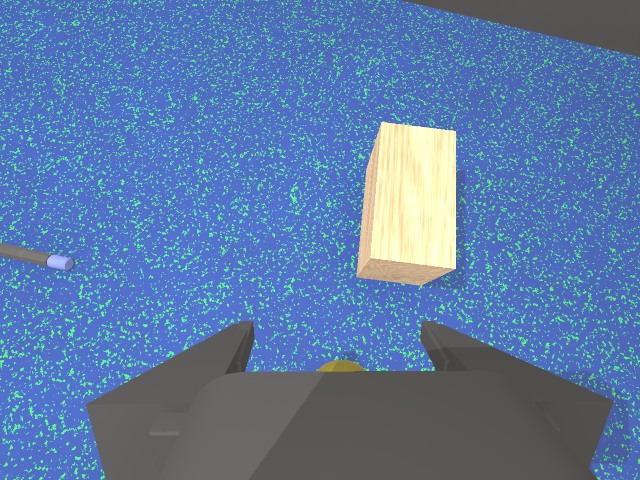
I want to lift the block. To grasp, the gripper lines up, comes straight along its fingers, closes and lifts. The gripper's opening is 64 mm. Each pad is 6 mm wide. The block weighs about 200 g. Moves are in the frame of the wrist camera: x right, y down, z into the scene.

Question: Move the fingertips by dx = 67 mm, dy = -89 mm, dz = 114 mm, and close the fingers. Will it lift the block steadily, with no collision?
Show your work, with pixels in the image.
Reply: Open fingertips: [377, 166] and [463, 167]
Their height above the table: 45 mm
Way in: a finger hits the block at [383, 175].
Answer: No.

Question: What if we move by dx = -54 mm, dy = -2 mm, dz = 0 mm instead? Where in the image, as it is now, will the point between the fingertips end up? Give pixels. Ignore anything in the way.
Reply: [196, 325]

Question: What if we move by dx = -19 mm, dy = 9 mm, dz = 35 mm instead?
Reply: [294, 328]

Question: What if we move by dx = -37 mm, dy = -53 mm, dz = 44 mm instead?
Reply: [261, 203]

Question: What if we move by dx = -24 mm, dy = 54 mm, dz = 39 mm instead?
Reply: [285, 414]
